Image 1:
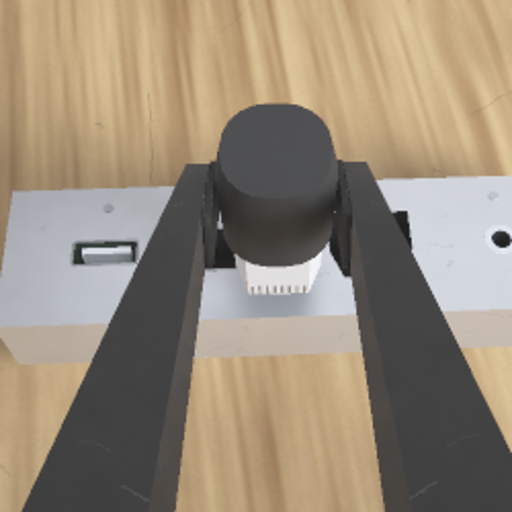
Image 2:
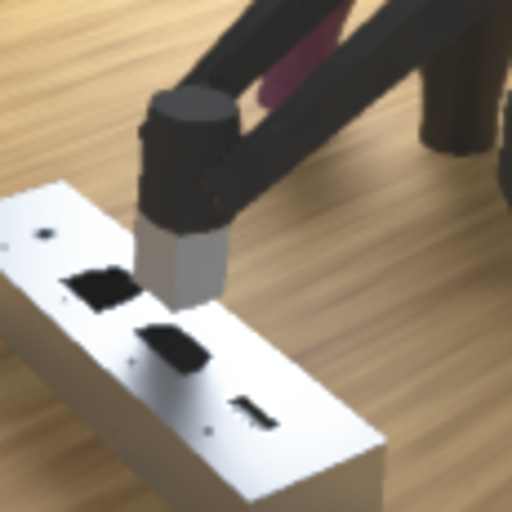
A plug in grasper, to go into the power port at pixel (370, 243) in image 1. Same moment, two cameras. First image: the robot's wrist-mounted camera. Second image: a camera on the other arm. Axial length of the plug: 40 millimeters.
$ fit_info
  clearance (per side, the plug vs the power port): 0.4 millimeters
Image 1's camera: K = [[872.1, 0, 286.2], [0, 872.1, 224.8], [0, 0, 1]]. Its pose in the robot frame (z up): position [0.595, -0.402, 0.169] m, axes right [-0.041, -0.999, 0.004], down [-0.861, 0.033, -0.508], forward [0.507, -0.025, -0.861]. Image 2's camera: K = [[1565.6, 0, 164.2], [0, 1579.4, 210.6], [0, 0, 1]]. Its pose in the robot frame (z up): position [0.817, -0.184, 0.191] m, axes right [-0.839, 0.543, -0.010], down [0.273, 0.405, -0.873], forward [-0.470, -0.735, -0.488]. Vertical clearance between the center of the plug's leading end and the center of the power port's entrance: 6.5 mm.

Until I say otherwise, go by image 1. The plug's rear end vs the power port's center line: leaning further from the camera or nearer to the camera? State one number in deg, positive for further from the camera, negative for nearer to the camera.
-5
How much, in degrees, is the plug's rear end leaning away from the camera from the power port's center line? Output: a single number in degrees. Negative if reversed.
-5
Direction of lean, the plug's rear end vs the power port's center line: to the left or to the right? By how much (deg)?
0 degrees
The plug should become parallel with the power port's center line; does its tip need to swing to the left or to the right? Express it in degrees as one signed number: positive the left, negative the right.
0
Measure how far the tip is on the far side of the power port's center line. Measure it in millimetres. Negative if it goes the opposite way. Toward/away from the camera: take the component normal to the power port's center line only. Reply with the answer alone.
-8.9
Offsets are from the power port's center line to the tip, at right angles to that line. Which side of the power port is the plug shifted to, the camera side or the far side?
The camera side, 8.9 mm.
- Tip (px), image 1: [278, 259]
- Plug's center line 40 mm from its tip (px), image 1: [275, 149]
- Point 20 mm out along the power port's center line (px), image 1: [380, 188]
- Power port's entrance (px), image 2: [106, 286]
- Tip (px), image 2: [180, 290]
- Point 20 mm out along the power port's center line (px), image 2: [103, 201]
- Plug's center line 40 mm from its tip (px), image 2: [194, 103]
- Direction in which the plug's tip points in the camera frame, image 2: [-0.06, 0.89, 0.45]
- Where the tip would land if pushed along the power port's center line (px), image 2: [180, 318]
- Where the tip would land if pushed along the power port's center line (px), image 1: [278, 275]
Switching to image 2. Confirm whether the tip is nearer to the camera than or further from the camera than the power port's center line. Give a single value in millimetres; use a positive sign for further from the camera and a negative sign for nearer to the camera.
-12.4
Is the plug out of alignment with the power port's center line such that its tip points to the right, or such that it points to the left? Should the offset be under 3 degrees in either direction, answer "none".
Left
